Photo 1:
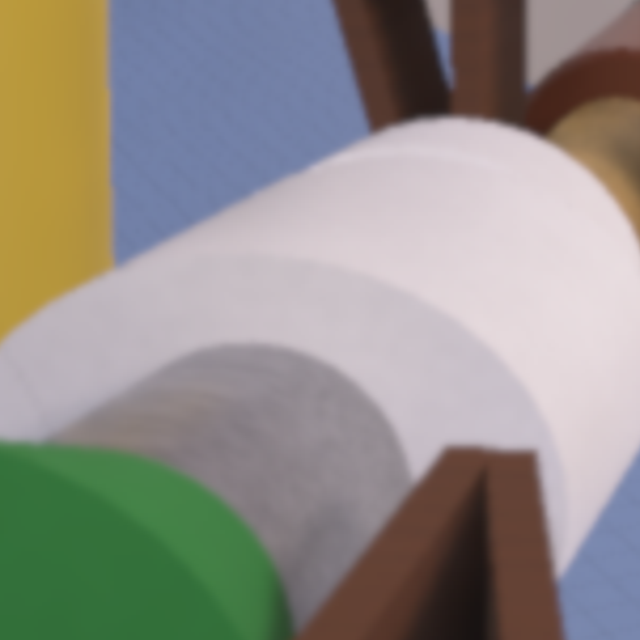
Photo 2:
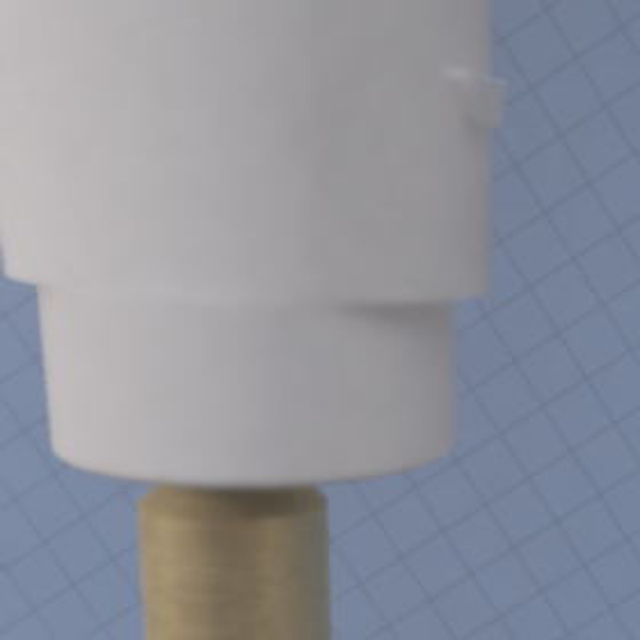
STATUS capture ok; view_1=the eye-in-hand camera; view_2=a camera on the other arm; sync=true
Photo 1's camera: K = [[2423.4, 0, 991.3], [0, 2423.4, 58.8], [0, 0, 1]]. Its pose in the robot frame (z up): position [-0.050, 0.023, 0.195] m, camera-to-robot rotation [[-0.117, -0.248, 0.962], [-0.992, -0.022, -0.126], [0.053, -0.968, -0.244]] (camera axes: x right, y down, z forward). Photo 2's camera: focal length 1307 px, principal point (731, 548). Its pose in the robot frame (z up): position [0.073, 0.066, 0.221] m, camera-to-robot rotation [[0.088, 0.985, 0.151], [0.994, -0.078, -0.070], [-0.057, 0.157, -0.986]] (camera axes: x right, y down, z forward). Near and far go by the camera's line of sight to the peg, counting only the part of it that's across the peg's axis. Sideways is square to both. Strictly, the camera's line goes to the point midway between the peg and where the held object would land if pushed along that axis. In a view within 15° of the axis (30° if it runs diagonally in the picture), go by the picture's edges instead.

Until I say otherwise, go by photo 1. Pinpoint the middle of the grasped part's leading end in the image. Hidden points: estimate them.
(458, 313)

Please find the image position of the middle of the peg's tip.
(500, 305)

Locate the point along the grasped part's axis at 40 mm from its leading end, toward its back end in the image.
(199, 550)

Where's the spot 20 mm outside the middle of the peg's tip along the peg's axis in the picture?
(404, 415)

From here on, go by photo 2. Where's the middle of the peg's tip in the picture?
(233, 475)

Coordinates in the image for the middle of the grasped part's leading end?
(264, 443)

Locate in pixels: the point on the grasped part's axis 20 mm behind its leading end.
(247, 72)

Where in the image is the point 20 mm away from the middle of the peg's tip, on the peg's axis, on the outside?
(218, 110)

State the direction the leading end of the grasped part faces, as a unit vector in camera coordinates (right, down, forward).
[-0.06, 0.96, 0.28]

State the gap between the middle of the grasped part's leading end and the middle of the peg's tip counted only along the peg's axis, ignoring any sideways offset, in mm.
2.0 mm

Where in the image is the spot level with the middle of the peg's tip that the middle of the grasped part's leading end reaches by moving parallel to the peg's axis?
(265, 477)

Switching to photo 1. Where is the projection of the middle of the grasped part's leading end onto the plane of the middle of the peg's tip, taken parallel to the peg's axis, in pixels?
(467, 304)

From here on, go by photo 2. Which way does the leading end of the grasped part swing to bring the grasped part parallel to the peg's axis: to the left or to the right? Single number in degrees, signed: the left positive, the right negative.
1

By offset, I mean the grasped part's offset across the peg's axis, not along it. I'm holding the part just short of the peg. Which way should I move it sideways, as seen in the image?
Left.

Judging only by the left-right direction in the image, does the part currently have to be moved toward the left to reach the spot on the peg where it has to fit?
Yes

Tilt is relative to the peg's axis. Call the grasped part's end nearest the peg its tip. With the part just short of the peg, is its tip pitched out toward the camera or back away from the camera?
Back away from the camera

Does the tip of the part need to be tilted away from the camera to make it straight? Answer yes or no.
no

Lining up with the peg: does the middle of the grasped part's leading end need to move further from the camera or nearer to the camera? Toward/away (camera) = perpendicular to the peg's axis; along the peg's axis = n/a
Further

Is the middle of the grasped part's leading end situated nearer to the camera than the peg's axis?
Yes

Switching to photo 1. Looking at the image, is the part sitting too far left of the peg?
Yes

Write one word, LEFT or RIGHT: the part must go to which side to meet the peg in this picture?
RIGHT
